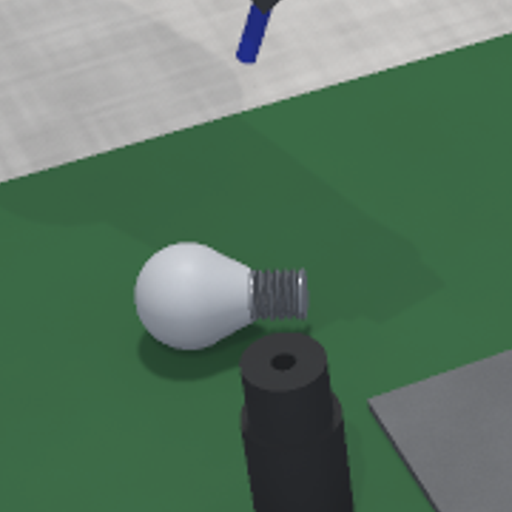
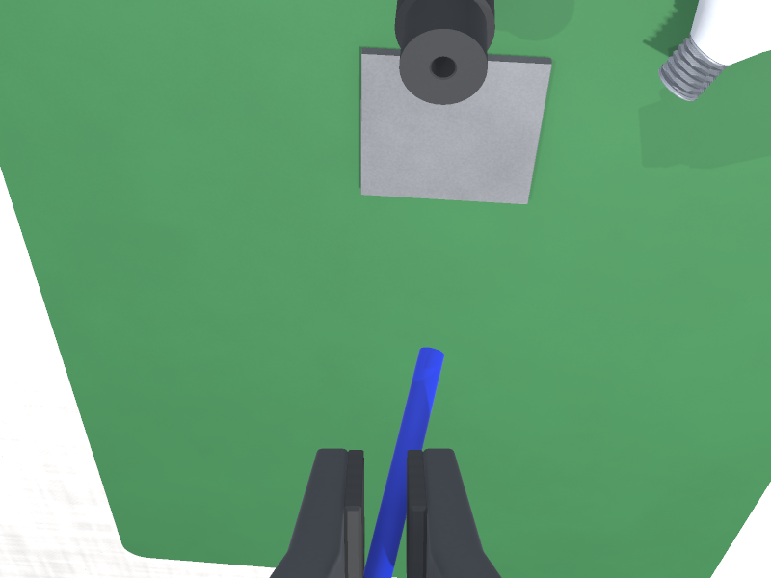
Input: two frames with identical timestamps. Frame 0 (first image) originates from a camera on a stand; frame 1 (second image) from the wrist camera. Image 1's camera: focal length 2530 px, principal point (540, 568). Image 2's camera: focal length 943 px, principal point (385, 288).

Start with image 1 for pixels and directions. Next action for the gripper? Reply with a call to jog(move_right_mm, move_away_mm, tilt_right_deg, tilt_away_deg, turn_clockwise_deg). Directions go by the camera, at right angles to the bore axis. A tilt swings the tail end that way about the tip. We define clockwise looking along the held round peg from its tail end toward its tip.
jog(-1.2, -0.3, -20, 5, 0)
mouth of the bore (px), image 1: (283, 361)
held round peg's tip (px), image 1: (245, 57)
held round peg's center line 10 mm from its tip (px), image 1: (257, 19)
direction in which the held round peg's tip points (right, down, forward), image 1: [-0.32, 0.63, 0.71]
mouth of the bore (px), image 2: (443, 68)
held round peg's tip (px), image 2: (432, 352)
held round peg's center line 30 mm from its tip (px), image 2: (389, 526)
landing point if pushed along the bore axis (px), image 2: (442, 72)
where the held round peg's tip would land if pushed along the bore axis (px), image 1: (288, 359)

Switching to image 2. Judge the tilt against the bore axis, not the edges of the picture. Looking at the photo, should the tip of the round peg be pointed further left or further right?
It should be pointed further left.

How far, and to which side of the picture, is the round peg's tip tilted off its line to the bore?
11° to the right
